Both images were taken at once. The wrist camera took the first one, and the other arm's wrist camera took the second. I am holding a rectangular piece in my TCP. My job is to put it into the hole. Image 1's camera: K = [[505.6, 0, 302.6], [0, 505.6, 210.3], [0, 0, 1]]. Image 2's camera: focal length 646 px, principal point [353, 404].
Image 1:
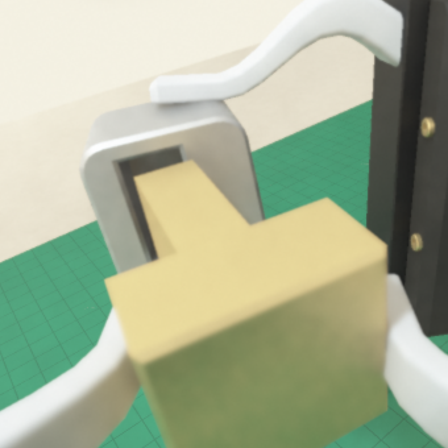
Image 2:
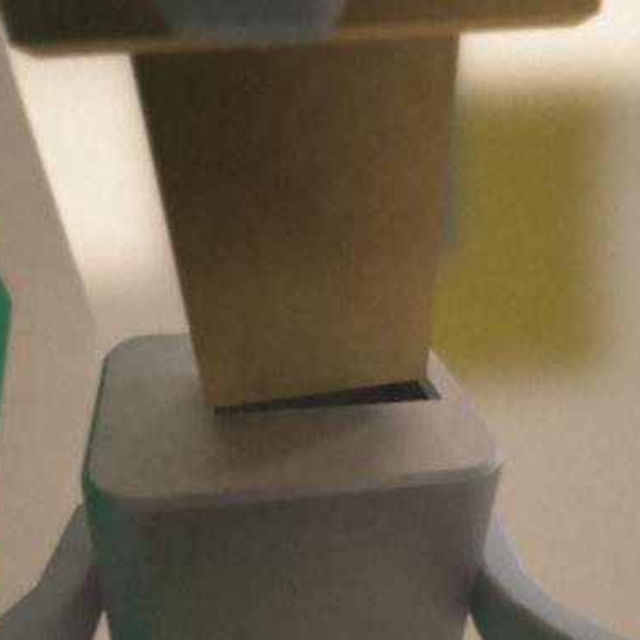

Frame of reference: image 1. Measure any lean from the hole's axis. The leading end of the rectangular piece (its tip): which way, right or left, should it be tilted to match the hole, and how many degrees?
Right, 12°
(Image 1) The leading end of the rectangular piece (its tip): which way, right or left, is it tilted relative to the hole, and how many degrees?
Left, 12°
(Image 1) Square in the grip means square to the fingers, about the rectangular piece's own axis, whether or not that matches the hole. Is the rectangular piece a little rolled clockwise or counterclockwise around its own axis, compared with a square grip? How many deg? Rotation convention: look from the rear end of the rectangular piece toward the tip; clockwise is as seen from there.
counterclockwise, 8°
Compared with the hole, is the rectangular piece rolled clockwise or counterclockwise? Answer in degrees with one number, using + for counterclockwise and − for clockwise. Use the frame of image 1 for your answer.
-1
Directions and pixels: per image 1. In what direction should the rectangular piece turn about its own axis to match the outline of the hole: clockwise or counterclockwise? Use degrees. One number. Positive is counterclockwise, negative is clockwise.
+1
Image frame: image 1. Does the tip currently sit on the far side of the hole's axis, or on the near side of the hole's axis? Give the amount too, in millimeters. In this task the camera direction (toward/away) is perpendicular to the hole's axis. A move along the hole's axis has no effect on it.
far side, 1.0 mm
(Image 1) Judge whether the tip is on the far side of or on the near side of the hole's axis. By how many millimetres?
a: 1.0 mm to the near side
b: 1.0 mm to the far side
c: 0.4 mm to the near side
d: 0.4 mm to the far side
b
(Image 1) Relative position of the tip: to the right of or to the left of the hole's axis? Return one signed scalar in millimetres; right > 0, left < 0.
+2.0
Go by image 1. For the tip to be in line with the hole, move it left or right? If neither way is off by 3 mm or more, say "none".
none
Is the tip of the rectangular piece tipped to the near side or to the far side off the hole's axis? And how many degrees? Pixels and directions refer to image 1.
near side, 5°
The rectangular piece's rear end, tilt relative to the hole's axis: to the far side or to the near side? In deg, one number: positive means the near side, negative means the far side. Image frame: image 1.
-5
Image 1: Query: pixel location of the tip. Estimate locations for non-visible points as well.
[175, 215]
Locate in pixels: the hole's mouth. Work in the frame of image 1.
[165, 208]
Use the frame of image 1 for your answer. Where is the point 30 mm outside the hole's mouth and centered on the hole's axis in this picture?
[173, 272]
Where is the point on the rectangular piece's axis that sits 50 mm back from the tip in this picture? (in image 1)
[265, 354]
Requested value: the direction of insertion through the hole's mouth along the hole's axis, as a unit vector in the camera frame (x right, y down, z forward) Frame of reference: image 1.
[-0.29, -0.39, 0.87]
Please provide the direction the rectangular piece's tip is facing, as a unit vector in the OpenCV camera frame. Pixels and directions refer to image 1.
[-0.48, -0.43, 0.76]
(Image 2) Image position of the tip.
[311, 365]
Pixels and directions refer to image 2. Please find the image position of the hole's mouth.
[317, 375]
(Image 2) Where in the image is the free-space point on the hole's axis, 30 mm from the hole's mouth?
[327, 125]
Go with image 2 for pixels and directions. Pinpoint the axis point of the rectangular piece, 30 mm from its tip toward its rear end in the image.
[295, 116]
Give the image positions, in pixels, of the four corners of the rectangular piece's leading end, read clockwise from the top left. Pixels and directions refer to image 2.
[213, 351], [392, 328], [413, 380], [217, 407]
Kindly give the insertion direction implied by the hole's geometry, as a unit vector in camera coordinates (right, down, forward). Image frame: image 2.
[-0.06, 0.86, 0.51]
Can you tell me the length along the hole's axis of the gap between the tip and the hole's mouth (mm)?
2.5 mm
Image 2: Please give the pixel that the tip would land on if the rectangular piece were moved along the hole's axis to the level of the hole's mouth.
[310, 382]
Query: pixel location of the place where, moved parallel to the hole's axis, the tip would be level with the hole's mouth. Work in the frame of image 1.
[174, 211]
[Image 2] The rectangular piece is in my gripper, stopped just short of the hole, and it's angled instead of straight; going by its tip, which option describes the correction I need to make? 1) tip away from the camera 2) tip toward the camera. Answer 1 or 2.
2
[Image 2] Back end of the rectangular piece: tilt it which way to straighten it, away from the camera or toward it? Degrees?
Away from the camera, 12°
